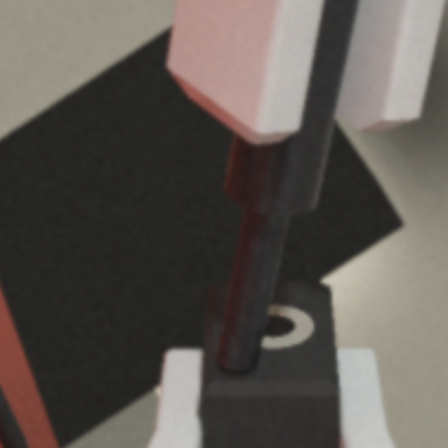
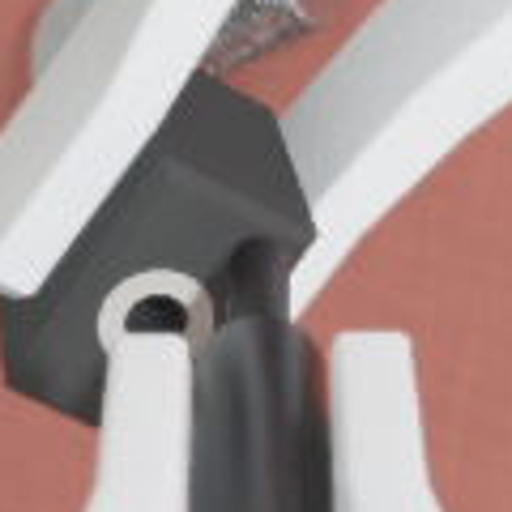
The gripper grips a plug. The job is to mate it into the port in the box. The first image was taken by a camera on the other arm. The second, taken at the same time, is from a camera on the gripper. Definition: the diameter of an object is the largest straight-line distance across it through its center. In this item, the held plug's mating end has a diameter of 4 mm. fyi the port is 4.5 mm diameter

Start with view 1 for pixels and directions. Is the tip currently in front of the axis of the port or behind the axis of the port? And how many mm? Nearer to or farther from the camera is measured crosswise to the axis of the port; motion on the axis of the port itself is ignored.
7.6 mm in front
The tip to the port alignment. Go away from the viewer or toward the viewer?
Away
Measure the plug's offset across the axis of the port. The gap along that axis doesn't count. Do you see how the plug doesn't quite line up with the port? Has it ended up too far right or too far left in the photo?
It's ended up too far left.
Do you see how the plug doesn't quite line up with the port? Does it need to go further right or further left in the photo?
It needs to go further right.
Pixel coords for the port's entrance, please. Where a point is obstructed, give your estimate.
(273, 326)
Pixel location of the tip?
(236, 364)
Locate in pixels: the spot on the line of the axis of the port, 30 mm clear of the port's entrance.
(271, 39)
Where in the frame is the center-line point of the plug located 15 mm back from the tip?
(264, 224)
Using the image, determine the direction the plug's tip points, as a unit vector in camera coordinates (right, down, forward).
[-0.18, 0.90, 0.40]
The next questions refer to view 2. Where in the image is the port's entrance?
(156, 321)
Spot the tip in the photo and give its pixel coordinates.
(259, 260)
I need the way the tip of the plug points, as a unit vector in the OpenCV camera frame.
[-0.03, -0.29, 0.96]
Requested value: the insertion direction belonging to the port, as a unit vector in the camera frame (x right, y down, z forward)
[-0.18, -0.38, 0.91]
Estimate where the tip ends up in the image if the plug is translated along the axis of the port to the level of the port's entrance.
(258, 256)
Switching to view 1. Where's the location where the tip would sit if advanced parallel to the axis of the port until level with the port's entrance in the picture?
(236, 368)
